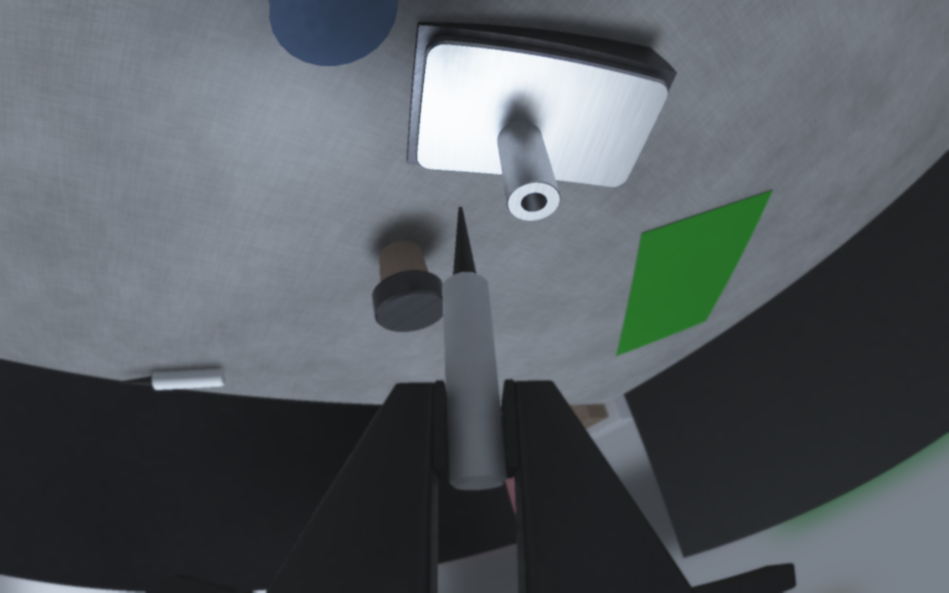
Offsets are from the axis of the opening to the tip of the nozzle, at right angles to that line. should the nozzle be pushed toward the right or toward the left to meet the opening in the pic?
toward the right
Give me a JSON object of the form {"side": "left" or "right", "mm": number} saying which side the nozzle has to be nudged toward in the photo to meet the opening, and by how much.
{"side": "right", "mm": 21.7}
